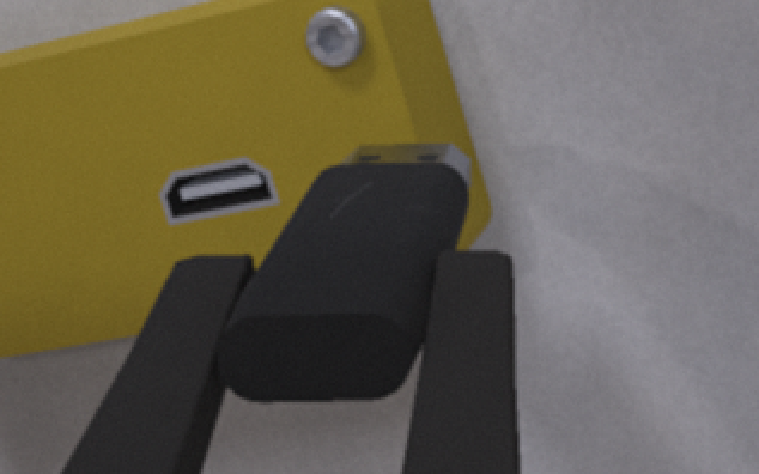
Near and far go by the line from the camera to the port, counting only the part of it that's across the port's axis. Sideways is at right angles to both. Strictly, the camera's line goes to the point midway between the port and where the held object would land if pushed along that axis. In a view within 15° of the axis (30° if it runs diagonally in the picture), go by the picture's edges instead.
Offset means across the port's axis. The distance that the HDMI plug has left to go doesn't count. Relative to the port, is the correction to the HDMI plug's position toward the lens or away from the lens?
Away from the lens
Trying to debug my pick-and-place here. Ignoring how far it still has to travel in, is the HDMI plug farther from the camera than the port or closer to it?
Closer
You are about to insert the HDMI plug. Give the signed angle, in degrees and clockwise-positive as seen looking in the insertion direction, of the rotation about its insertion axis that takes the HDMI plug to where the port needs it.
-16°
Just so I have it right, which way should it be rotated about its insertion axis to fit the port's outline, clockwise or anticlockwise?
Anticlockwise
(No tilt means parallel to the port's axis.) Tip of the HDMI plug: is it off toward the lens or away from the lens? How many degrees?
Away from the lens, 13°
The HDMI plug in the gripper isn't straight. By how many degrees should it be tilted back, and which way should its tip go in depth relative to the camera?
13°, tip toward the camera
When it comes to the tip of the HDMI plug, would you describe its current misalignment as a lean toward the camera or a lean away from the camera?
Away
